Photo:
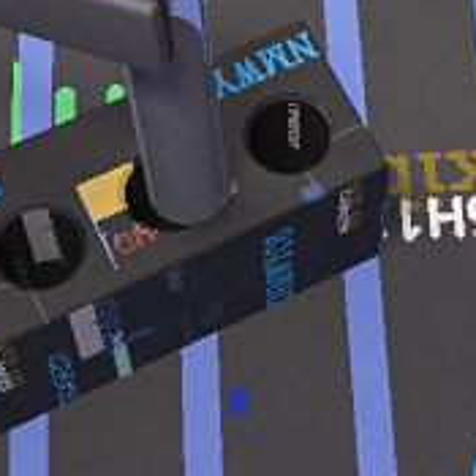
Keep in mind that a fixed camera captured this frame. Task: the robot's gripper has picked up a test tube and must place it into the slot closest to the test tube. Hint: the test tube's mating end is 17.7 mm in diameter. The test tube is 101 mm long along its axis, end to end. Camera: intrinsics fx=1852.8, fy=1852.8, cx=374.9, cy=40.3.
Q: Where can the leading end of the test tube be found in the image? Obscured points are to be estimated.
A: (189, 191)

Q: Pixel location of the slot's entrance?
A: (166, 188)

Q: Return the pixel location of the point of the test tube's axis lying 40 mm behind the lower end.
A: (172, 90)

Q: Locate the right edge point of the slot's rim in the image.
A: (208, 182)

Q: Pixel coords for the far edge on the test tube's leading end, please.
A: (185, 161)

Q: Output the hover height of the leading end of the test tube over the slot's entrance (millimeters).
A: 3 mm

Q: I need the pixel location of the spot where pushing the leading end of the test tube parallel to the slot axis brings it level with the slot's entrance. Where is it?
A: (190, 197)

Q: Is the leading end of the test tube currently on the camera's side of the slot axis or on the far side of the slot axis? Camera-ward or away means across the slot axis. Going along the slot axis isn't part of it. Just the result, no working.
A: camera's side

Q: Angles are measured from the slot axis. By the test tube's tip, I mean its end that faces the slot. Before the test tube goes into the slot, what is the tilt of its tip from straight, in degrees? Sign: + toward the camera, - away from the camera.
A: +5°

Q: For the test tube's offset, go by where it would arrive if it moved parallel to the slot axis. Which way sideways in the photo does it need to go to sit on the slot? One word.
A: left

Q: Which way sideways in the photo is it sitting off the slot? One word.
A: right

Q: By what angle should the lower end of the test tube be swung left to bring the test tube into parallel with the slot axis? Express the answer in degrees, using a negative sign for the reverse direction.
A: 1
